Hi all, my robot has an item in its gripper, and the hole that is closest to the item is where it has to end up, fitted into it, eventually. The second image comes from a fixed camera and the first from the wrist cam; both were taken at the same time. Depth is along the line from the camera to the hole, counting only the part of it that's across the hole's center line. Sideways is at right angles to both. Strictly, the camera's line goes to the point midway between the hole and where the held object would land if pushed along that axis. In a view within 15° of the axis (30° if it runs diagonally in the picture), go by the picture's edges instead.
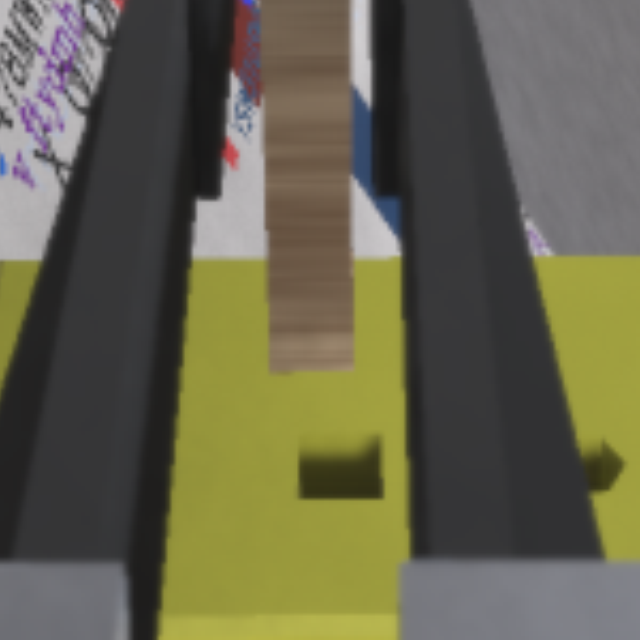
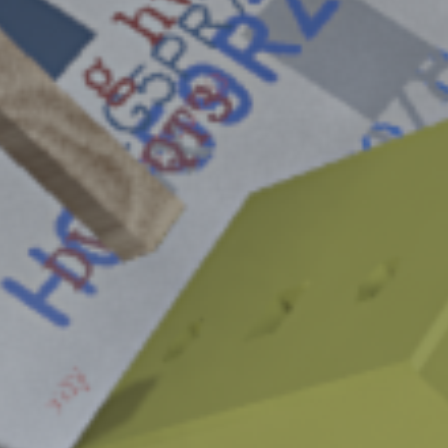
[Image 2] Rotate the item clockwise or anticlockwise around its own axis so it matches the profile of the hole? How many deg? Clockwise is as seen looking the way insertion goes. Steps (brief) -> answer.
Across its leading end, its midline runs from (139, 258) to (172, 212)
Matched to the hole, that would run from (139, 258) to (172, 212)
So it's rolled about 0°
Answer: 0°
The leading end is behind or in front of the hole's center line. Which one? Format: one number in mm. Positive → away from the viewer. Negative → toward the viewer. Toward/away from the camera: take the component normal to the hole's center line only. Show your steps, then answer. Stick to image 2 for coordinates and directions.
Image 2: leading end at (155, 235), hole at (276, 312)
Image 1: leading end at (312, 344), hole at (340, 466)
Let g be the gap along the axis, d the offset away from image 2's camera, and s the offset downward in image 2
s ≈ 3.4 mm
In image 2 it looks 18.0 mm out along the axis: 0.96 g + 0.29 d = 18.0
In image 1 it looks -2.6 mm across the axis (right is positive): -0.88 d - 0.47 s = -2.6
Solving: g = 18.4 mm, d = 1.1 mm
Answer: 1.1
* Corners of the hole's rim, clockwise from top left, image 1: (298, 434), (382, 433), (383, 499), (297, 499)
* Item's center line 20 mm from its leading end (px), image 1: (309, 180)
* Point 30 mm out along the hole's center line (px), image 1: (337, 233)
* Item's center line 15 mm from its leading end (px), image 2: (72, 157)
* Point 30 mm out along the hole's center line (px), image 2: (111, 157)
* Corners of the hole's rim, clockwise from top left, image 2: (276, 292), (310, 281), (275, 331), (242, 342)
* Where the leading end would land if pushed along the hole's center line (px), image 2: (256, 329)
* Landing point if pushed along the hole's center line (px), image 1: (314, 485)
